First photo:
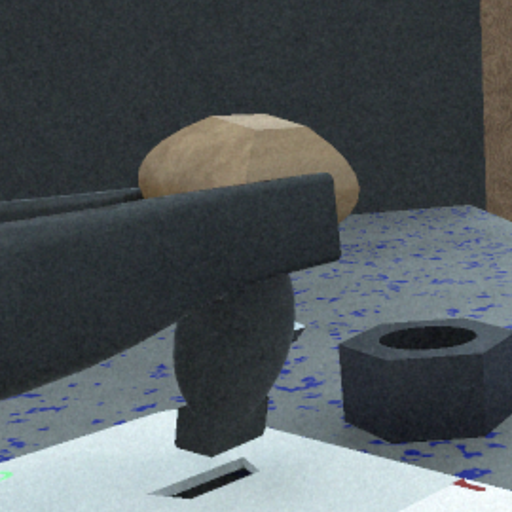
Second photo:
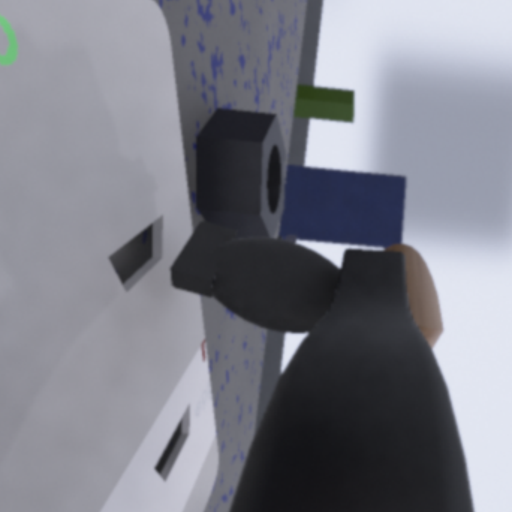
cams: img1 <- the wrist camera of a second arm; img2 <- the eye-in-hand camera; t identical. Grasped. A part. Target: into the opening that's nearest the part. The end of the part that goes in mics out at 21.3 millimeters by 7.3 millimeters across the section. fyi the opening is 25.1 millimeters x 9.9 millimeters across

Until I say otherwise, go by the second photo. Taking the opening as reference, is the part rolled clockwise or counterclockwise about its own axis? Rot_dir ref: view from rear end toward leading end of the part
counterclockwise
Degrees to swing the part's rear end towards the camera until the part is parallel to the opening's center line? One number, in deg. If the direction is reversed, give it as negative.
10
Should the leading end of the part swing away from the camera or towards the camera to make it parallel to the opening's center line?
away
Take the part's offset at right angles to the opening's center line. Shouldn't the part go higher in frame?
No
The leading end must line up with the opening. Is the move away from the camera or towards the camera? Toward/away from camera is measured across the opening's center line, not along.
towards
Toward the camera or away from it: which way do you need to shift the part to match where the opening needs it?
Toward
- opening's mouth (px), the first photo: (211, 479)
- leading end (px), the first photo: (225, 439)
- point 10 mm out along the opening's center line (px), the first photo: (205, 433)
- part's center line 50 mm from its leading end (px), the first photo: (252, 196)
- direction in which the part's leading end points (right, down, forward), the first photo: [-0.17, 0.88, 0.45]
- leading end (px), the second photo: (184, 254)
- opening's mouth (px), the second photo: (142, 254)
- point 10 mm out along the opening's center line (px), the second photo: (188, 258)
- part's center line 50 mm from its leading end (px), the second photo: (386, 312)
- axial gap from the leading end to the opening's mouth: 8 mm
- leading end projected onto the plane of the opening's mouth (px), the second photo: (150, 251)
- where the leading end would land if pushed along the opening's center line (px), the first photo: (229, 474)
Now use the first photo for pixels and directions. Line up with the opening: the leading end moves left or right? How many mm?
left, 4 mm
